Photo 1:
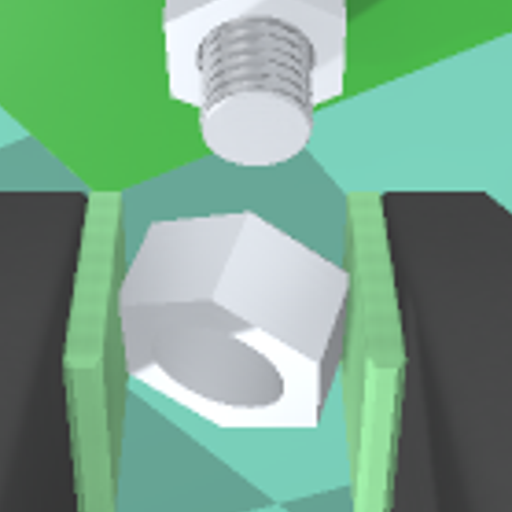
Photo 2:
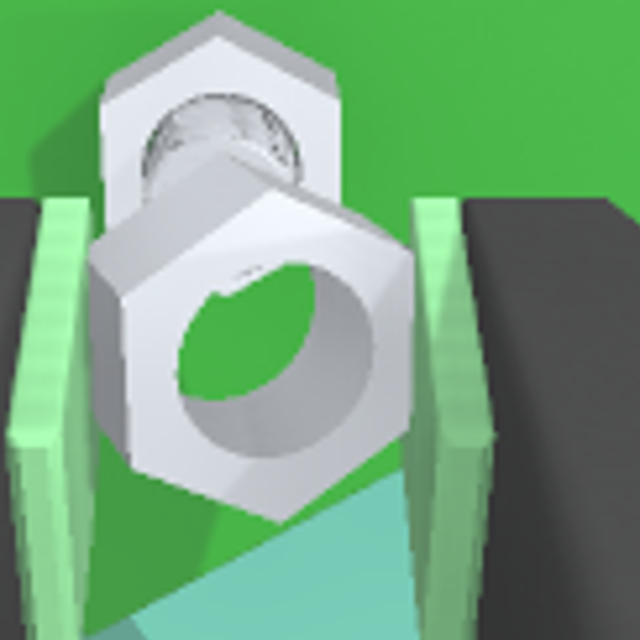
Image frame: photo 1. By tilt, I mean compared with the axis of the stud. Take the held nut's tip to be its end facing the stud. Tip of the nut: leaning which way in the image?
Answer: Right

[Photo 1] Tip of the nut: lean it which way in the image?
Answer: Left
